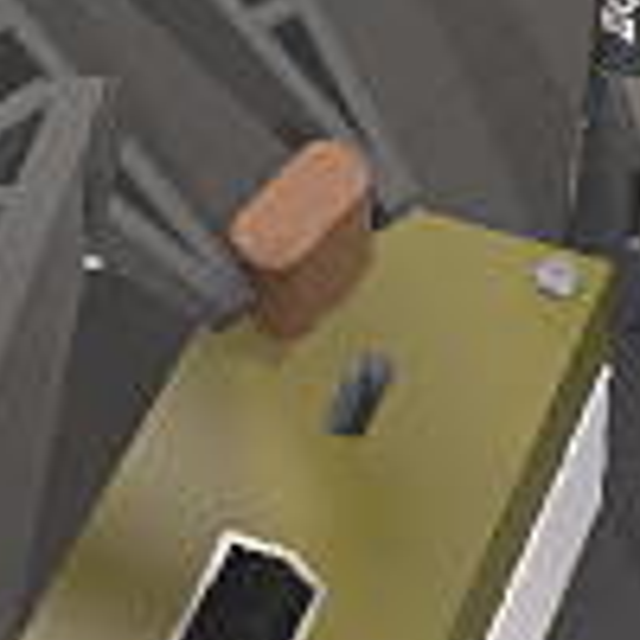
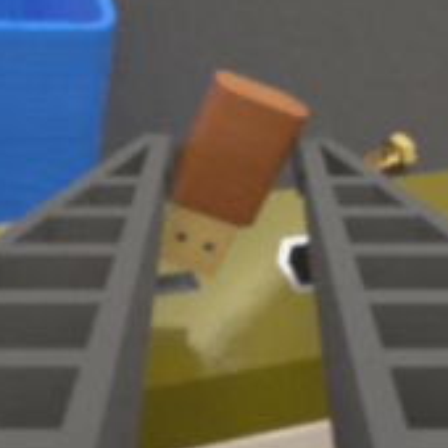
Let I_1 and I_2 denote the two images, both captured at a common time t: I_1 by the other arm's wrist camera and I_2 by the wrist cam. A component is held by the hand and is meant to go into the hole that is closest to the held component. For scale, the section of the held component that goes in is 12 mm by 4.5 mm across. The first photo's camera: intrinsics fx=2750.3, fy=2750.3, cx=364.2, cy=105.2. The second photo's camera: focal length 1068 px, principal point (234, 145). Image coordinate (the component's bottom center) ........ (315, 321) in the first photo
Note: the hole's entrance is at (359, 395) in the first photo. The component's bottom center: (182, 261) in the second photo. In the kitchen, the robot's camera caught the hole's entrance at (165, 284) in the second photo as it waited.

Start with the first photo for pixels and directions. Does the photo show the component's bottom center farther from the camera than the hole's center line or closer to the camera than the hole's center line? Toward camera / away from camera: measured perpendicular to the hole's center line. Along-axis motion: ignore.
farther
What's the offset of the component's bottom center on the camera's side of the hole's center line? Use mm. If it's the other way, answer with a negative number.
-2.7
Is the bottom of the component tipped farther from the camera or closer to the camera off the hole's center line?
farther
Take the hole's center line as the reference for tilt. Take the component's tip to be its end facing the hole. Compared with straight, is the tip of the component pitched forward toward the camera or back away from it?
The tip is pitched back away from the camera.
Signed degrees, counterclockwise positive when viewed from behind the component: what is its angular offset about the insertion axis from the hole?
-21
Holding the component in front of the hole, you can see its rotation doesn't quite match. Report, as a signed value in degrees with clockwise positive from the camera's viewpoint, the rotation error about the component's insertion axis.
+21 degrees
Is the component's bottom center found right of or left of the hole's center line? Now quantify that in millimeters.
5.1 mm left
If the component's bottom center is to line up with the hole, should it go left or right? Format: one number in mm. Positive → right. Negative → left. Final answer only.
5.1
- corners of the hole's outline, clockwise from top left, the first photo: (359, 352), (397, 363), (360, 438), (322, 426)
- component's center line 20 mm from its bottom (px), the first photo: (307, 257)
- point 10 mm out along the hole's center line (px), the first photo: (358, 343)
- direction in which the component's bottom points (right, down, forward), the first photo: [0.03, 0.44, 0.90]
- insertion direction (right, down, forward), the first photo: [0.02, 0.70, 0.71]
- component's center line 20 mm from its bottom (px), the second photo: (226, 168)
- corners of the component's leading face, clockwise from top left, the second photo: (151, 244), (212, 265), (213, 278), (151, 257)
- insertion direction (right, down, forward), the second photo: [-0.17, 0.79, 0.58]
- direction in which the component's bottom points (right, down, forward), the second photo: [-0.40, 0.84, 0.36]
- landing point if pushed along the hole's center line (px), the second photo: (173, 306)
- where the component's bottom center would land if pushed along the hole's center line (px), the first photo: (318, 380)
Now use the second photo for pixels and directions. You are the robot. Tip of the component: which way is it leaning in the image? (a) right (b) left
b
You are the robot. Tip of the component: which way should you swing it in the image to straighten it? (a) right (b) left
a
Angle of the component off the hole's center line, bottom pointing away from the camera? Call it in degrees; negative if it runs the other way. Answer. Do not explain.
-14
